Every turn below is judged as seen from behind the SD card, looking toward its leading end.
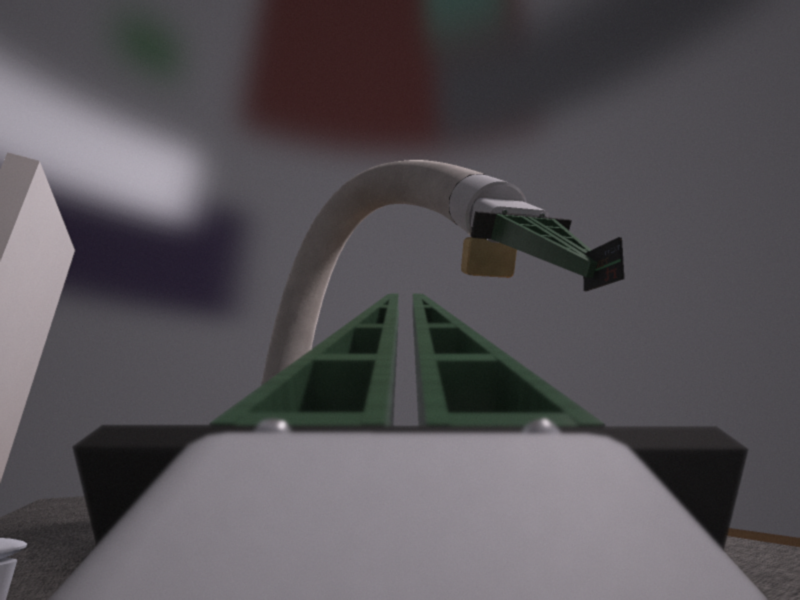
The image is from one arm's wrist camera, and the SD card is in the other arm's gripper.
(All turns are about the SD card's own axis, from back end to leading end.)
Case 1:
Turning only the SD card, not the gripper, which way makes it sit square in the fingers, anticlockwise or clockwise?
clockwise
